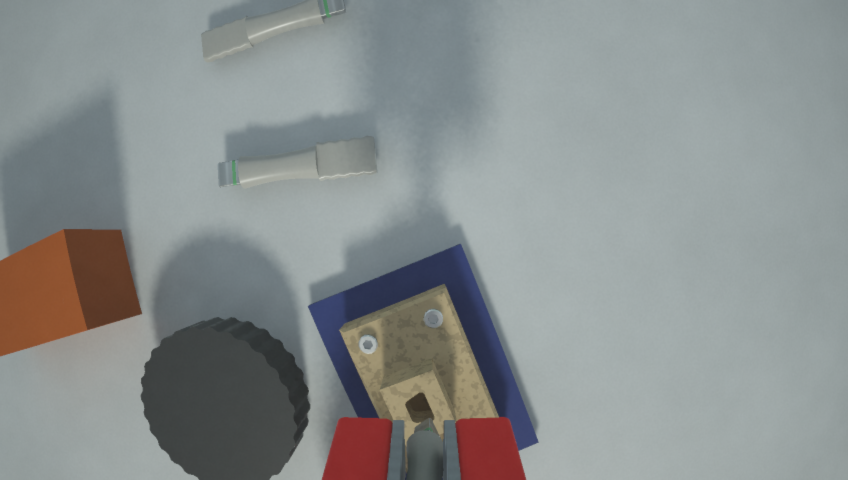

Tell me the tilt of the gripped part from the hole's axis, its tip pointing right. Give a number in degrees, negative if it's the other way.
2

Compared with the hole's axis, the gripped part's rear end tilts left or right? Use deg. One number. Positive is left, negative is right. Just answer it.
2

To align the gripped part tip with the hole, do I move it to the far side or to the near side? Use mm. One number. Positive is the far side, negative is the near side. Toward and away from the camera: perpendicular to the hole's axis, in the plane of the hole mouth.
-2.0

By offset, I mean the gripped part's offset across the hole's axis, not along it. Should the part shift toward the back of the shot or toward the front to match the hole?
Toward the front

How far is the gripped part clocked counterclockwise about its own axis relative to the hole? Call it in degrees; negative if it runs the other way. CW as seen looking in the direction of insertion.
0

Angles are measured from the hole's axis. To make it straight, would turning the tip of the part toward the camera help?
No

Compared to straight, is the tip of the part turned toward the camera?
Yes
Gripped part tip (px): [427, 432]
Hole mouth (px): [419, 409]
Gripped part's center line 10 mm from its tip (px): [426, 458]
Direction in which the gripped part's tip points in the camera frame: [0.04, -0.10, 0.99]
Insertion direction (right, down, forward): [0.00, -0.02, 1.00]
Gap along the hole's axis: 8.1 mm
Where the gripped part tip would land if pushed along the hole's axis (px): [427, 417]
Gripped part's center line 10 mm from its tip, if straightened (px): [427, 454]
